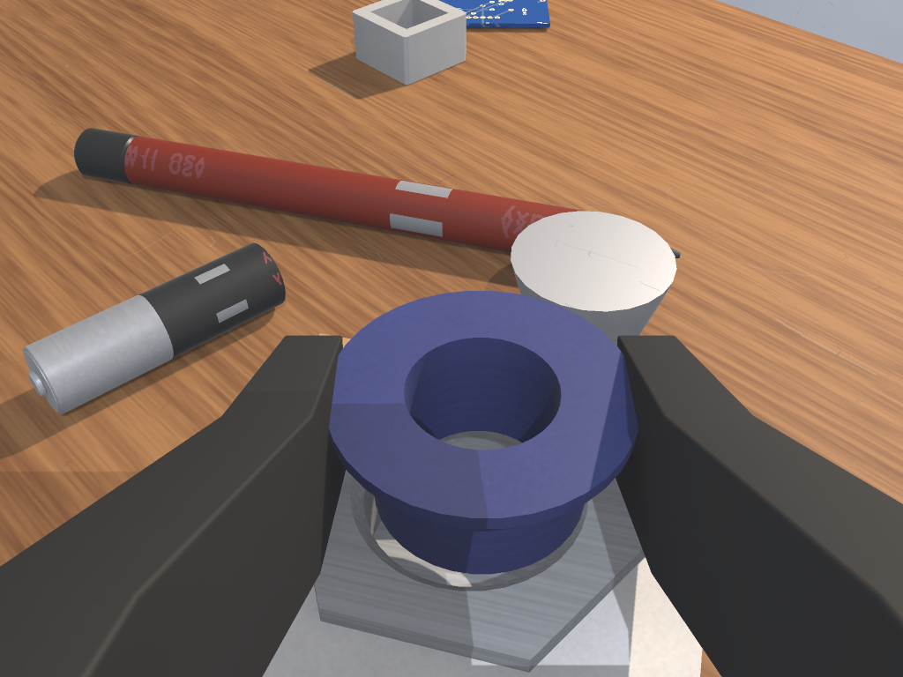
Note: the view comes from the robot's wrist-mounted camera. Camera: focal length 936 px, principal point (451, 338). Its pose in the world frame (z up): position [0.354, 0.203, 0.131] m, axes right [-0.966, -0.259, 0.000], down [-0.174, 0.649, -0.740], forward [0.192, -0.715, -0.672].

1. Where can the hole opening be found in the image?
(469, 487)
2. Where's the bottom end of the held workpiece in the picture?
(479, 483)
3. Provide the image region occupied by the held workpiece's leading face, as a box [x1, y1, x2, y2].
[374, 407, 585, 573]
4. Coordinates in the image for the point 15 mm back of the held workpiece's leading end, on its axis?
(481, 410)
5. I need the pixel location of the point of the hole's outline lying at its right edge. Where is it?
(574, 491)
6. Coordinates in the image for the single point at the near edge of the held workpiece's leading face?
(477, 574)
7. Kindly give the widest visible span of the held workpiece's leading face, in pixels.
211 px
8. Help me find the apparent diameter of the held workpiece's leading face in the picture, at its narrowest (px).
166 px
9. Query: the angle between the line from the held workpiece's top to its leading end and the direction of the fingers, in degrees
65.4 degrees
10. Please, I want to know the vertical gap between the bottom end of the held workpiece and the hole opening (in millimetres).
1.1 mm
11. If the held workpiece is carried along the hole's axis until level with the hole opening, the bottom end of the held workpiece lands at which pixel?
(479, 488)
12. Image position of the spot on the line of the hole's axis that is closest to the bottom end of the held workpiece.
(469, 482)
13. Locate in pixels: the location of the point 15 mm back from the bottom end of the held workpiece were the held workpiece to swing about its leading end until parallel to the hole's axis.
(481, 410)
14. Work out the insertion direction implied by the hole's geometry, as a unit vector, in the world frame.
[0.00, 0.00, -1.00]
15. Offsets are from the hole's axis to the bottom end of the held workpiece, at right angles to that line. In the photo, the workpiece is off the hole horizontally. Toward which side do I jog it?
The left side
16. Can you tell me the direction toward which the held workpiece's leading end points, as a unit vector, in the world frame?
[0.00, 0.00, -1.00]
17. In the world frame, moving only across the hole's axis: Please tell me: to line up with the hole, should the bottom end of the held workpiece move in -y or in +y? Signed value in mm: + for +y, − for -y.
0.2
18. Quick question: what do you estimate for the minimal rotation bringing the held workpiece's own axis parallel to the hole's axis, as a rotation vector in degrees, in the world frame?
[0, 0, 0]
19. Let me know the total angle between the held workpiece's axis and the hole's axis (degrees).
0.0 degrees
